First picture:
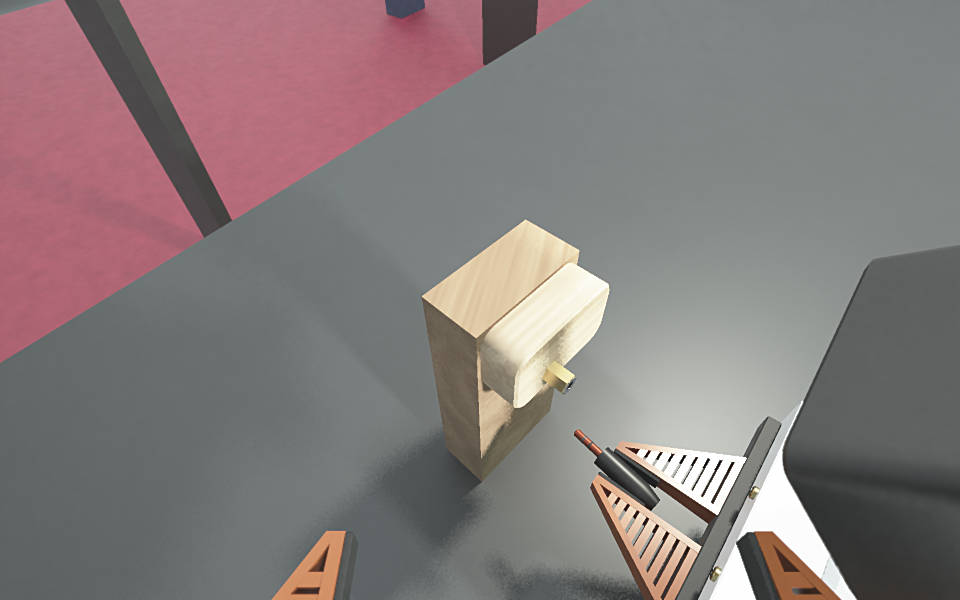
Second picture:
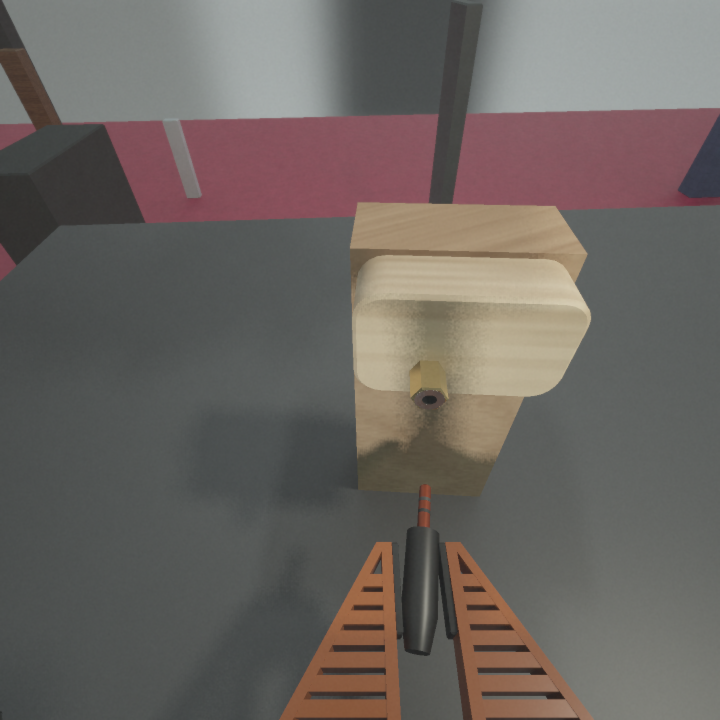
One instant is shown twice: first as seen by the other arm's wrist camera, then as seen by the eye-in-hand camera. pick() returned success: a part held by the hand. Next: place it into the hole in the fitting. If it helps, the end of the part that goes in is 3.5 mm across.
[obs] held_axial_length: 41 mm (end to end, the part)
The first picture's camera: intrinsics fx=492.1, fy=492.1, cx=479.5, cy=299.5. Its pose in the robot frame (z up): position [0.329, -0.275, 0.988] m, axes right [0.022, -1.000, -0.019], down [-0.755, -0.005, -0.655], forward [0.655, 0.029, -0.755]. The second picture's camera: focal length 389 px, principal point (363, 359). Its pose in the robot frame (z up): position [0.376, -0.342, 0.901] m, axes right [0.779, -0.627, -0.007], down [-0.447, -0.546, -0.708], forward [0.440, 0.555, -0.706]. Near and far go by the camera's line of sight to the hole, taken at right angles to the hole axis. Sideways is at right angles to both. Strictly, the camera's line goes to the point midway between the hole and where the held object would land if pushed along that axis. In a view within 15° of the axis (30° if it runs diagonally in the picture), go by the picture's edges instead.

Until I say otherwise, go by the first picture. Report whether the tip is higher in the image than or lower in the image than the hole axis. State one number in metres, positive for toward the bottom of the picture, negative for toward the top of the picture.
0.0133

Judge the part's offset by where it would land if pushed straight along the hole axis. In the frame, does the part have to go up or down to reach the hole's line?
It has to go up in the frame.

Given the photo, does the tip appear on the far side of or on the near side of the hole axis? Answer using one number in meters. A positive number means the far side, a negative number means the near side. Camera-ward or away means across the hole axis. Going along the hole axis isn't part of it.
0.0301

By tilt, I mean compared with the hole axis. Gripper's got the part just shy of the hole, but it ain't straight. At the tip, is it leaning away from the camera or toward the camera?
Away

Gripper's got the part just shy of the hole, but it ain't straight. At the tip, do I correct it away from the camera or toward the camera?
Toward

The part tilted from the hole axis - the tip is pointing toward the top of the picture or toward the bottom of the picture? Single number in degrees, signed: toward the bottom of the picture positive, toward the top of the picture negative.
-5

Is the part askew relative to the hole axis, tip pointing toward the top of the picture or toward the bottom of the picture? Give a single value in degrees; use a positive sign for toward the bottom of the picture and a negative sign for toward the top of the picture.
-5

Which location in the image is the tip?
(575, 431)

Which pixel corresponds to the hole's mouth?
(569, 385)

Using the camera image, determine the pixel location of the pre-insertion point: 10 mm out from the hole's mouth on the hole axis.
(591, 401)

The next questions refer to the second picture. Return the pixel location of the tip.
(425, 486)

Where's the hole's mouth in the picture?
(429, 399)

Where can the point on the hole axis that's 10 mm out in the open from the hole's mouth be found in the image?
(431, 433)

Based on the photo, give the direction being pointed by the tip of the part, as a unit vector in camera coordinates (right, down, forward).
[0.16, -0.70, 0.70]

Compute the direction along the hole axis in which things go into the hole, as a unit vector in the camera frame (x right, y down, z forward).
[0.06, -0.70, 0.71]

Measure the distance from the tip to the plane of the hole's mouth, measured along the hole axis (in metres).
0.0064 m

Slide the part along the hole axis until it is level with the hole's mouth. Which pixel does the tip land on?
(424, 466)

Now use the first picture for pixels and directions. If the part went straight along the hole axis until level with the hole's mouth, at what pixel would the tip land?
(563, 422)
